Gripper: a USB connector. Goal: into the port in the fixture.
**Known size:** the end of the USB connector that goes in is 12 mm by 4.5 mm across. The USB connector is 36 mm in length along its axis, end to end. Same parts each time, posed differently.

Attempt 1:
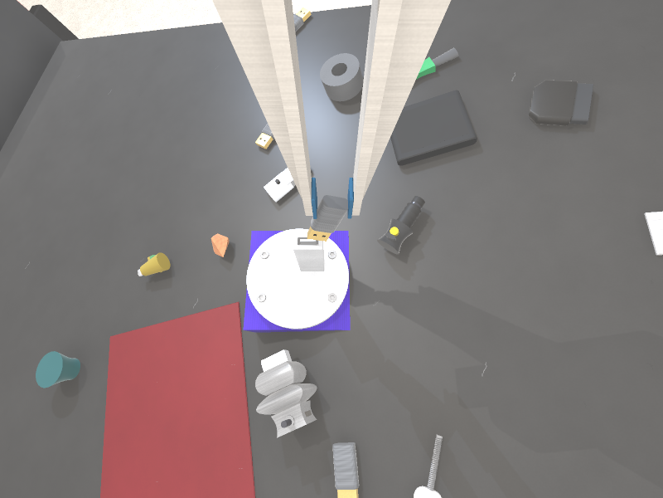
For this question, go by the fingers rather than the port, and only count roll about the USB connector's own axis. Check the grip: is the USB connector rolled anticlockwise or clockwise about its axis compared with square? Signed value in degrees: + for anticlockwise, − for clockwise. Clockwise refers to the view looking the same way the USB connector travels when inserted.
+2
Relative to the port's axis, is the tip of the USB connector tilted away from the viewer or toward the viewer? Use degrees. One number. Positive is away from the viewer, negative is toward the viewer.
-7
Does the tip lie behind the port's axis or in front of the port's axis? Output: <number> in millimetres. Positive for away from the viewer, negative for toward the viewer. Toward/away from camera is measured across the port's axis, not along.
+1
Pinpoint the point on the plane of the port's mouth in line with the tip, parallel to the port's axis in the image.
x=317, y=238
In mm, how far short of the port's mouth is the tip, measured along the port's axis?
2 mm

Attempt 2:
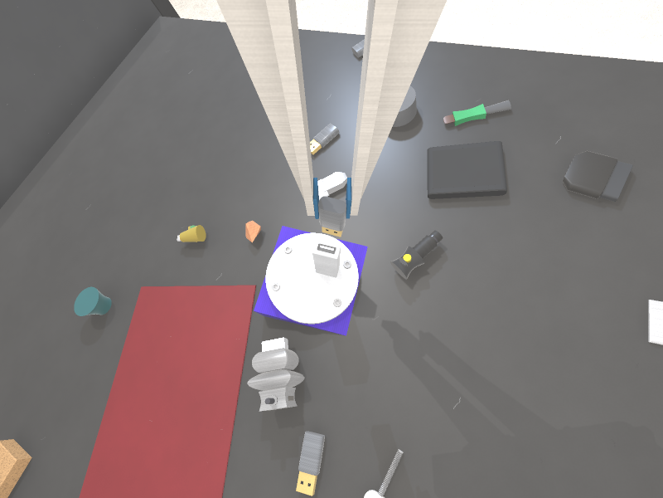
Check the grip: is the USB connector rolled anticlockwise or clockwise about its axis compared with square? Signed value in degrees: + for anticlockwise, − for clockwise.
-16
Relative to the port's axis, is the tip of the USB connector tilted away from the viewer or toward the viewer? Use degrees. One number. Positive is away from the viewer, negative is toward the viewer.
0
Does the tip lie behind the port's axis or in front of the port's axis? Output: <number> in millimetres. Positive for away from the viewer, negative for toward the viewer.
+2
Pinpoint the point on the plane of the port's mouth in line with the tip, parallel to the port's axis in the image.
x=332, y=245
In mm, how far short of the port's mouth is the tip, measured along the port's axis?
25 mm

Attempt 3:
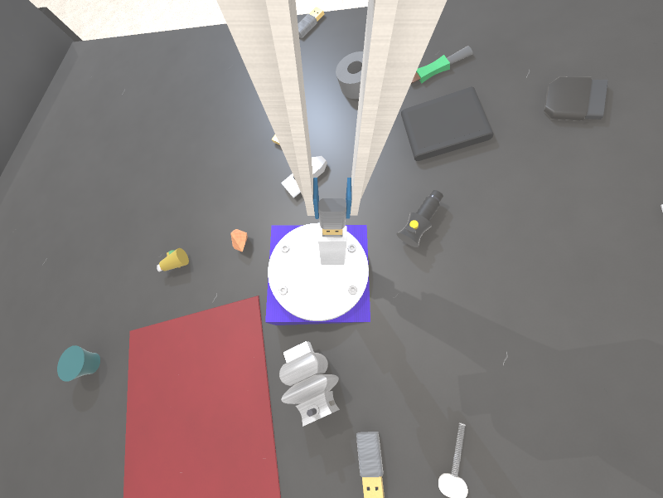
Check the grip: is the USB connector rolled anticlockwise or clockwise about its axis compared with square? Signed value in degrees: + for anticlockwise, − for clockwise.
0
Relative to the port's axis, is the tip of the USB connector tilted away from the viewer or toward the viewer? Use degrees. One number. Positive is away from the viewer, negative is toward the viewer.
0
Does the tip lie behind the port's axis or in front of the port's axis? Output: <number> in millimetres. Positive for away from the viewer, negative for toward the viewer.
0
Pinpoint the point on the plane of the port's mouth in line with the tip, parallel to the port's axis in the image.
x=332, y=233
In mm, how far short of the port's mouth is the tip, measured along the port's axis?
3 mm
